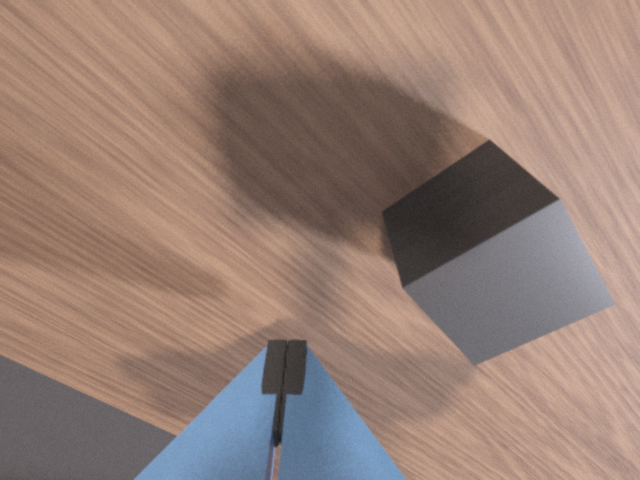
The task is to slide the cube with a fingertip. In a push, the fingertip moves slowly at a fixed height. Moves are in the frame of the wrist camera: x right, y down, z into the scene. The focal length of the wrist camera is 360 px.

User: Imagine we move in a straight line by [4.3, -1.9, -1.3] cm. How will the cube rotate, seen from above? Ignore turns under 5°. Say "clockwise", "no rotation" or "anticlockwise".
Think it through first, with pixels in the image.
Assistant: The push goes from [288, 348] to [453, 289].
In the image, it goes mostly right.
The center of mass is at [482, 251].
The push's line passes below the center of mass.
Pushing right, below the center of mass, turns it counterclockwise.
Answer: anticlockwise

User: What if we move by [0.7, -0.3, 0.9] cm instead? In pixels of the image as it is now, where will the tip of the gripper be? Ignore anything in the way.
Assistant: [312, 330]

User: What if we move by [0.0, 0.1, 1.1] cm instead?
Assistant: [291, 340]
